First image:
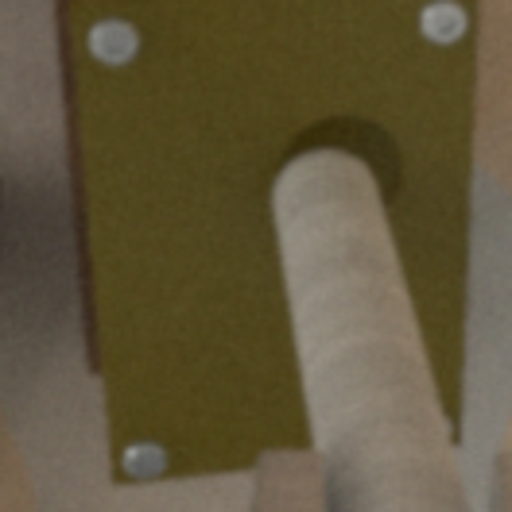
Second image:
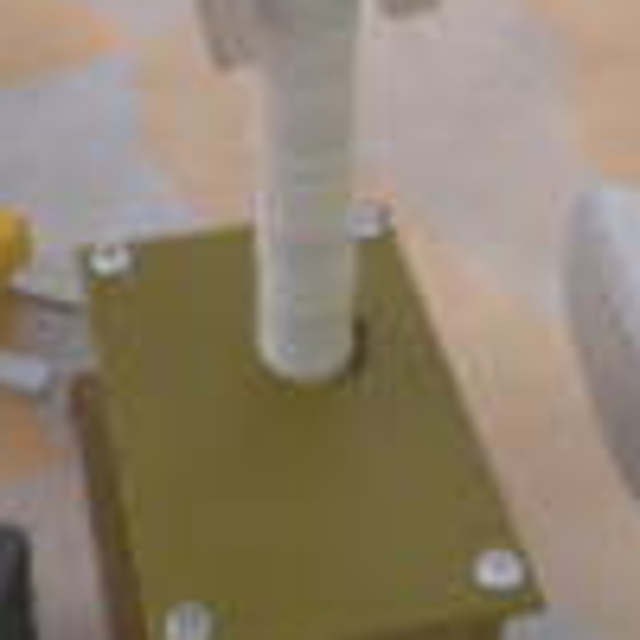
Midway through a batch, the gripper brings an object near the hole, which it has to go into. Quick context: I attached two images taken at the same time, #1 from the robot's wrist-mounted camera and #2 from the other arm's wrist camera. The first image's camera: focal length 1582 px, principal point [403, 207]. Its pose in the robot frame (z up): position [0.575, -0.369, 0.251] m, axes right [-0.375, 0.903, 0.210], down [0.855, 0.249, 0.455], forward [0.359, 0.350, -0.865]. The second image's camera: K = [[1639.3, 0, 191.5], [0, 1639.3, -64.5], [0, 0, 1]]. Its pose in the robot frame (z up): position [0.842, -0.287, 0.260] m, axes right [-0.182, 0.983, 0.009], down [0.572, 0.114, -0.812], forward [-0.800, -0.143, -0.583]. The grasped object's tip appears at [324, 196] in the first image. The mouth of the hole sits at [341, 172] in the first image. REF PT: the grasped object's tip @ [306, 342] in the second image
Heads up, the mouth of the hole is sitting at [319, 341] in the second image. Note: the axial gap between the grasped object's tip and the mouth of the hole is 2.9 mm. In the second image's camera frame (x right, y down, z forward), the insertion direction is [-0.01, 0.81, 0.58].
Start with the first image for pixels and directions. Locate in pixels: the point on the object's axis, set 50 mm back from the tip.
[370, 393]
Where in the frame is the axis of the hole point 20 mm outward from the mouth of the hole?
[367, 236]
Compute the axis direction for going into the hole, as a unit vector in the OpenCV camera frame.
[-0.21, -0.46, 0.87]
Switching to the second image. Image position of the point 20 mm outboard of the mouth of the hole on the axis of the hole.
[325, 257]
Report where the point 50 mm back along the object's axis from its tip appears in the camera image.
[305, 123]
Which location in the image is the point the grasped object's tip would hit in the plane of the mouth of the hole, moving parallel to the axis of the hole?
[305, 354]
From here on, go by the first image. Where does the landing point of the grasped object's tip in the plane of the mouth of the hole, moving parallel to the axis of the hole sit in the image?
[321, 187]
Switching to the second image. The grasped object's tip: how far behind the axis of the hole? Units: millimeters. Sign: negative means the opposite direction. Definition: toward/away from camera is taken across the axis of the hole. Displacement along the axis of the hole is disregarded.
-3.1
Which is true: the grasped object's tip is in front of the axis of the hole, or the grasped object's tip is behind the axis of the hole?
in front
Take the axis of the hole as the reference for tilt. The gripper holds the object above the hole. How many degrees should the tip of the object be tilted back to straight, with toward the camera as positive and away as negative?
+2°
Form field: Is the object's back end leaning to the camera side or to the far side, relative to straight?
The back end leans 2° to the camera side.
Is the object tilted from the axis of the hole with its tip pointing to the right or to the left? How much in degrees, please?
right, 3°
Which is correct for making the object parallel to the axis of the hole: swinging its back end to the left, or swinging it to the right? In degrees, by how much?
right, 3°
